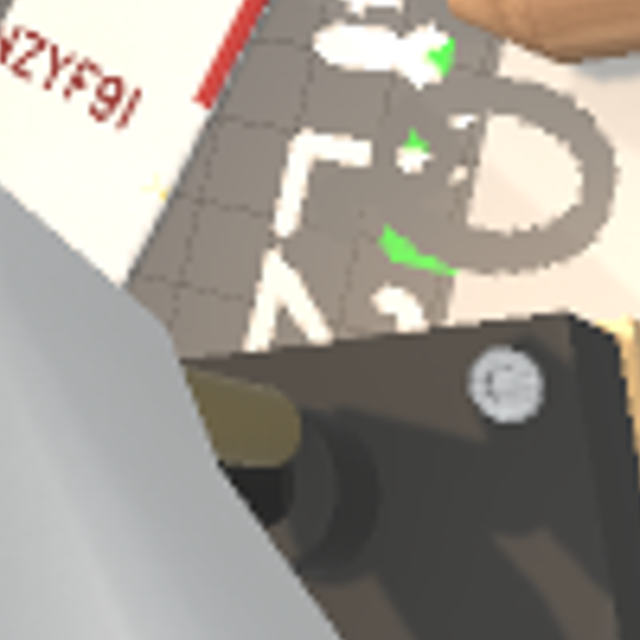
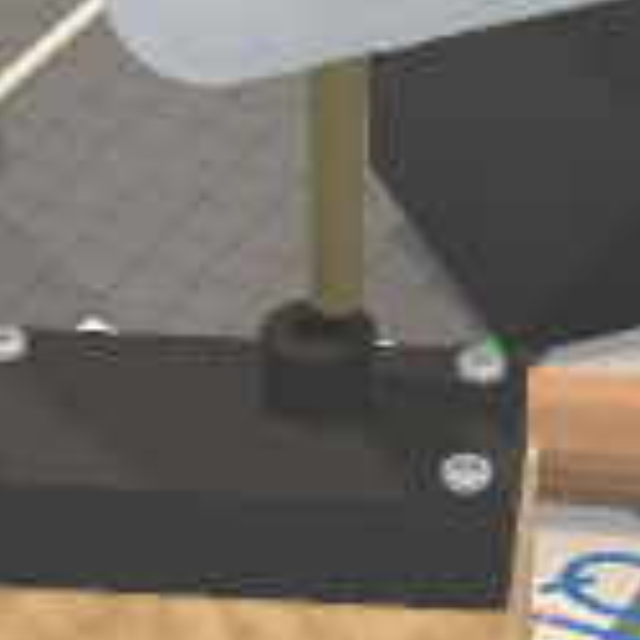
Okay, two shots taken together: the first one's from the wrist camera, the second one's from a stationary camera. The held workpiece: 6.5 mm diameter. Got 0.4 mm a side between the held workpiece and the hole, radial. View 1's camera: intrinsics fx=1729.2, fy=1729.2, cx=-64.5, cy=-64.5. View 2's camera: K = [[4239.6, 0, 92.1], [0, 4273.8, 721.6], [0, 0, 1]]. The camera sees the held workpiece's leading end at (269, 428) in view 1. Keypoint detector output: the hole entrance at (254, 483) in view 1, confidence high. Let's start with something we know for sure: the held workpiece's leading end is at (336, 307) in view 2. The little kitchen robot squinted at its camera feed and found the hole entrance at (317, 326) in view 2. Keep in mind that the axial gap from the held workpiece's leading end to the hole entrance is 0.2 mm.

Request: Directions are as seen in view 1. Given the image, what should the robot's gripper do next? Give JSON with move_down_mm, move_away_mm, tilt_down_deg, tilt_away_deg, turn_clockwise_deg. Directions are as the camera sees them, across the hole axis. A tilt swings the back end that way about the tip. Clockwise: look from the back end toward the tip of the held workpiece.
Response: {"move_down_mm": 4.6, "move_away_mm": 0.9, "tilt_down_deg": 0, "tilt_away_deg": 0, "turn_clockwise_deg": 0}
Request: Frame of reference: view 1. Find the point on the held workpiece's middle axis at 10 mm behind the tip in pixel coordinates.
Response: (213, 417)
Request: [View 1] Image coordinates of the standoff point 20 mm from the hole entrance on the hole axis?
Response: (133, 466)
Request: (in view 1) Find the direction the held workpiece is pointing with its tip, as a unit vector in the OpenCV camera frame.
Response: [0.59, 0.30, 0.75]
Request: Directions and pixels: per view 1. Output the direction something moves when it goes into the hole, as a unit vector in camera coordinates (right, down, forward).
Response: [0.59, 0.30, 0.75]
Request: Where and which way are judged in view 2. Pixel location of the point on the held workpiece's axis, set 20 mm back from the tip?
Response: (336, 159)
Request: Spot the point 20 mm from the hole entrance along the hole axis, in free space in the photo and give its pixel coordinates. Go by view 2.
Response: (316, 177)
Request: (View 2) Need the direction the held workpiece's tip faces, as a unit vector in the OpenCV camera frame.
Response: [0.04, 0.81, 0.58]
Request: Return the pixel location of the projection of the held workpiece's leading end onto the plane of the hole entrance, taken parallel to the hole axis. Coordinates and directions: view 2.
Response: (336, 309)
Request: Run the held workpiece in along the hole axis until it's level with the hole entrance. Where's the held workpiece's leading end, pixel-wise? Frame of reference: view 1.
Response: (270, 428)
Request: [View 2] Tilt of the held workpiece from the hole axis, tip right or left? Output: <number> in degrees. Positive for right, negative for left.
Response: 0
